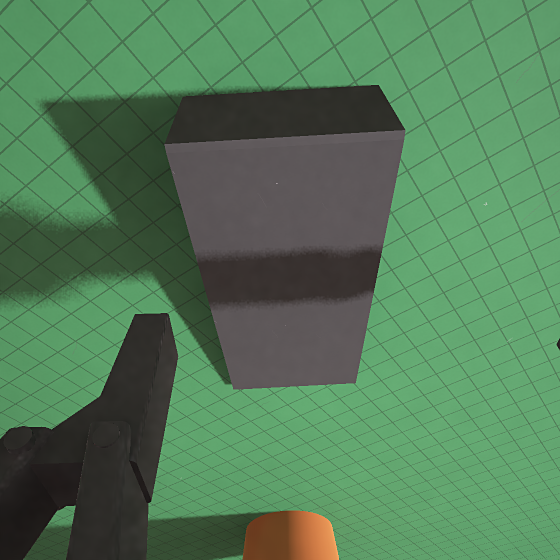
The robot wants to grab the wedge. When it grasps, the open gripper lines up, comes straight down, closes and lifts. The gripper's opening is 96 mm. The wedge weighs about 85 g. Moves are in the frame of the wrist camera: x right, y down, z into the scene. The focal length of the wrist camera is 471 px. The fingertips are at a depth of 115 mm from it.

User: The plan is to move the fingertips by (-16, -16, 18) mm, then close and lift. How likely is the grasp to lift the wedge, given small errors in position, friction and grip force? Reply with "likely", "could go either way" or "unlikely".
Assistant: could go either way

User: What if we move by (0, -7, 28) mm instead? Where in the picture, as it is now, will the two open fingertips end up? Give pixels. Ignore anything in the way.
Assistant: (194, 303) and (511, 293)
